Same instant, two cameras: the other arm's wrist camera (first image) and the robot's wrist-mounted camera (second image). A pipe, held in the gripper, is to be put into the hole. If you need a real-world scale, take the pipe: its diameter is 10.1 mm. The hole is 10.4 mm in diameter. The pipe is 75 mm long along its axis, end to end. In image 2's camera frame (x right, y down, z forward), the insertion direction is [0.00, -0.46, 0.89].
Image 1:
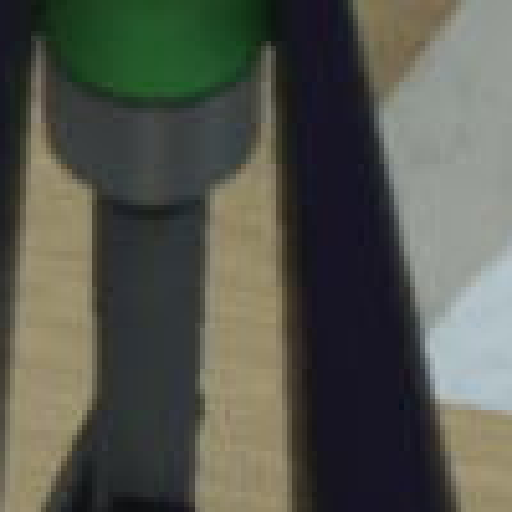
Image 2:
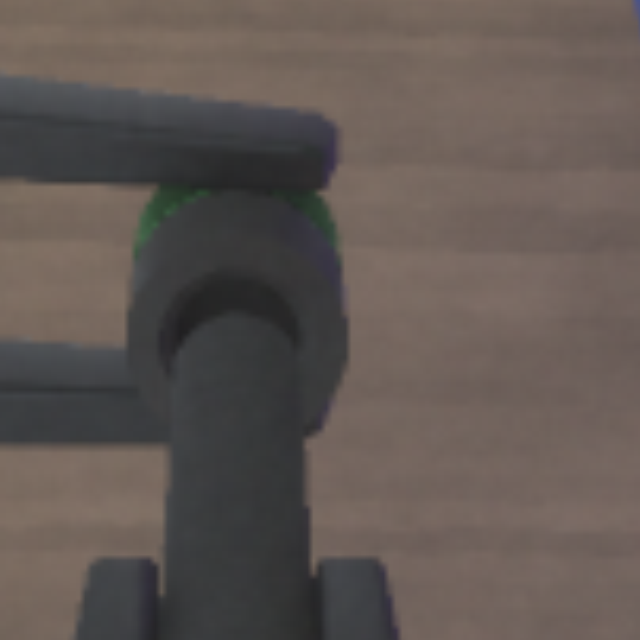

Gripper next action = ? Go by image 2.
It's lined up and straight, so slide it straight in.
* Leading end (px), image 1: [151, 171]
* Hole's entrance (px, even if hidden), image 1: [152, 116]
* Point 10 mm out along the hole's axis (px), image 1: [150, 191]
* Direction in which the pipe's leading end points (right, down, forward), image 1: [0.02, -0.68, -0.73]
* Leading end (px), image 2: [237, 375]
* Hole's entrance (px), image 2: [237, 343]
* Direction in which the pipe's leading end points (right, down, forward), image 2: [0.00, -0.46, 0.89]
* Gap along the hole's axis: 7.3 mm
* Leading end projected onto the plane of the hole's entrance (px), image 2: [237, 343]
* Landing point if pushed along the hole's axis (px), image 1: [152, 116]
